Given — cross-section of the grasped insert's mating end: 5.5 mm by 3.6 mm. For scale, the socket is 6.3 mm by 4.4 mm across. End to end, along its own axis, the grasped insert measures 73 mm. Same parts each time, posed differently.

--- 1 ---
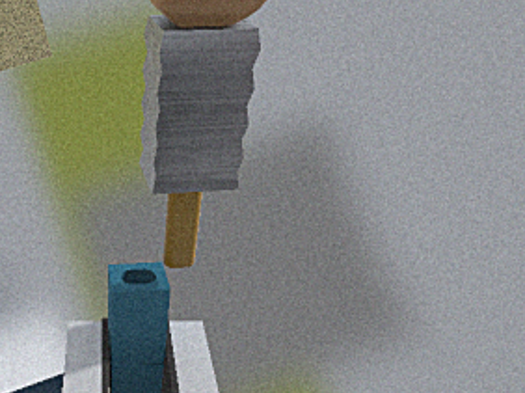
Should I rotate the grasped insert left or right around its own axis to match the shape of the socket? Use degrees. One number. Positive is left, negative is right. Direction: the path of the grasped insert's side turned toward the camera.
+2

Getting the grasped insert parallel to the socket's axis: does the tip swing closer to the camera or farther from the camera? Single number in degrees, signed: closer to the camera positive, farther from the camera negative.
0

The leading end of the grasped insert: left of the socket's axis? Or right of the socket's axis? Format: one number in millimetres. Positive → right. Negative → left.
+7
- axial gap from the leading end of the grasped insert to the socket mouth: 3 mm

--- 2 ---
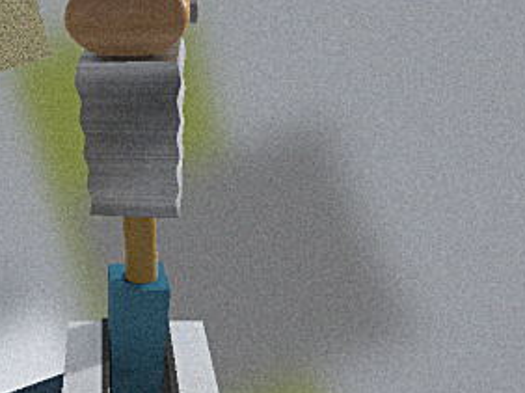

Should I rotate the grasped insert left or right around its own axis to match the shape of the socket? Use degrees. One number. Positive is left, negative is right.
-15

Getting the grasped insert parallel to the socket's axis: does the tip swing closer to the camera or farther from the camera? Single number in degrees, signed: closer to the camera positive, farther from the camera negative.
+5

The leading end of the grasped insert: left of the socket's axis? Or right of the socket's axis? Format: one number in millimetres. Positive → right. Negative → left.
+1
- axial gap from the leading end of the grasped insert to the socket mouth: 1 mm
